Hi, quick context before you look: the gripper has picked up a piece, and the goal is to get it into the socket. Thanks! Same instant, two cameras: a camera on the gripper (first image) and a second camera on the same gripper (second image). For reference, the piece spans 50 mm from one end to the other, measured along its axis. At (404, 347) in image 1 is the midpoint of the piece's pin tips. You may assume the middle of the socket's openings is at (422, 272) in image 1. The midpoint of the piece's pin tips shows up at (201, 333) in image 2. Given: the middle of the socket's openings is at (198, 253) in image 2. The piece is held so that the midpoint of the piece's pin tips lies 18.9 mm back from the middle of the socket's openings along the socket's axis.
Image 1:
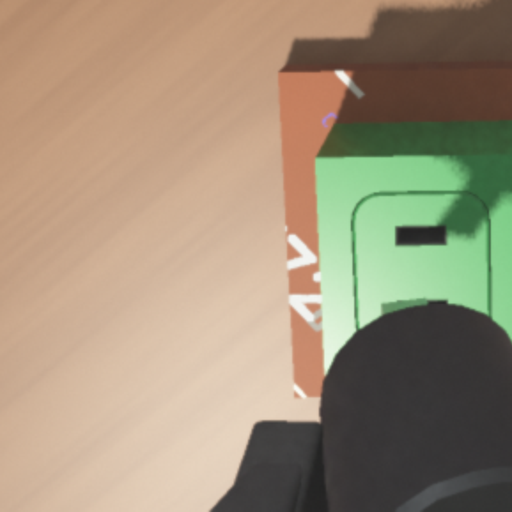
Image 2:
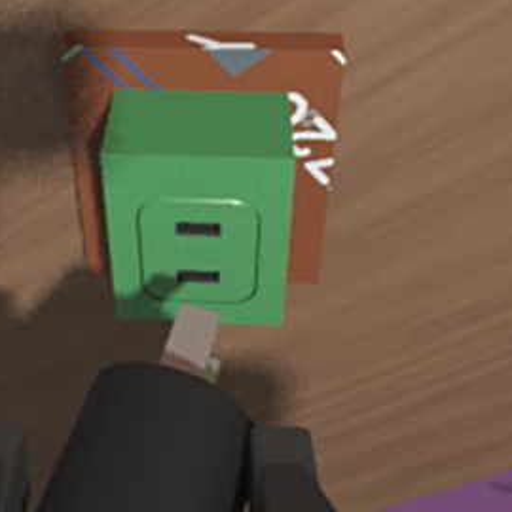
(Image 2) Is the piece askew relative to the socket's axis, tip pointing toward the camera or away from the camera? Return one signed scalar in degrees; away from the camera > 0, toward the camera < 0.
-2
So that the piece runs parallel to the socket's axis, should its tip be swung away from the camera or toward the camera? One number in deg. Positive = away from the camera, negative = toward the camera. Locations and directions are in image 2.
+2
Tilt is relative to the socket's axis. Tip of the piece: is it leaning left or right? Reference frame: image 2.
Right.
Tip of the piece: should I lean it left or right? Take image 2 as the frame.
Left.
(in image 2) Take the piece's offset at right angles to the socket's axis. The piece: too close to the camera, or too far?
Too close
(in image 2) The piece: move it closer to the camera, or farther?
Farther
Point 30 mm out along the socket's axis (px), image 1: (407, 378)
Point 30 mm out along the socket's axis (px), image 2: (190, 402)
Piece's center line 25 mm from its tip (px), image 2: (153, 482)
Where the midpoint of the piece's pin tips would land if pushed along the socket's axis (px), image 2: (205, 246)
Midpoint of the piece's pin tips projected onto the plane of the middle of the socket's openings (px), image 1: (414, 285)
